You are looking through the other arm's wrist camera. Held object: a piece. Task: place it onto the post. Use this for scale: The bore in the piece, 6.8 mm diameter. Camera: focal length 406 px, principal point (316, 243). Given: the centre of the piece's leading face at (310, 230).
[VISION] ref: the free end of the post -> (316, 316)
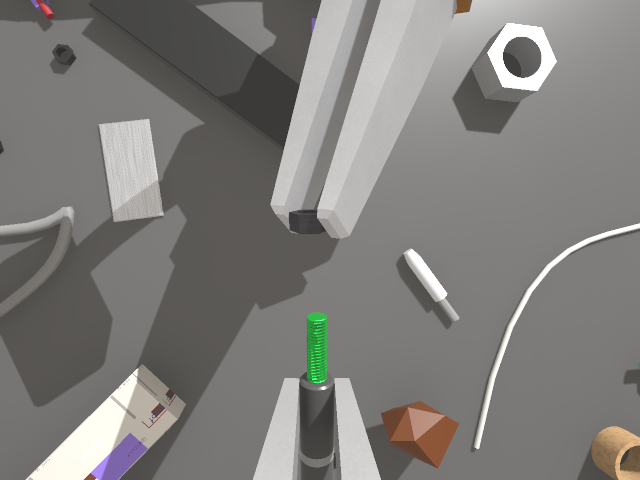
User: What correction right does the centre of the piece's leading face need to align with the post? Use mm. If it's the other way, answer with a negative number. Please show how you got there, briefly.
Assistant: Leading end at (310, 230), post at (316, 316)
Gap along the axis ≈ 24.9 mm
Pushed straight on, it lands at (310, 316)
Its miss has a component of 6.4 px left
Scale that way ≈ 3.53 px/mm
Offset = 6.4 / 3.53 = 1.8 mm
Answer: 1.8
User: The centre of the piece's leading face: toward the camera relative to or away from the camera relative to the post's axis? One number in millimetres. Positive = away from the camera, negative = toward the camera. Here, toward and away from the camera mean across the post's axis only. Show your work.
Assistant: Leading end at (310, 230), post at (316, 316)
Gap along the axis ≈ 24.9 mm
Pushed straight on, it lands at (310, 316)
Its miss has a component of 0.5 px toward the camera
Scale that way ≈ 1.47 px/mm
Offset = 0.5 / 1.47 = 0.3 mm
Answer: -0.3
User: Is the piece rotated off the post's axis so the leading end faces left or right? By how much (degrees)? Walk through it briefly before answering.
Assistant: Leading end at (310, 230)
10 mm back along its center line: (309, 193)
If it were straight, that would be at (310, 193)
The difference has a component of 0.6 px left
At about 3.81 px/mm, that's 0.6 / 3.81 = 0.2 mm
Its rear end leans asin(0.2 / 10) = 1° that way, so its leading end points right
Answer: Right, 1°
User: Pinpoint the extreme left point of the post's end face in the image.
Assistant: (306, 316)
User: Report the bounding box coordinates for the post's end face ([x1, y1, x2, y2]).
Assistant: [306, 312, 327, 320]
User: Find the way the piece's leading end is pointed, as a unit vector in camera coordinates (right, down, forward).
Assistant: [0.01, 0.98, 0.21]
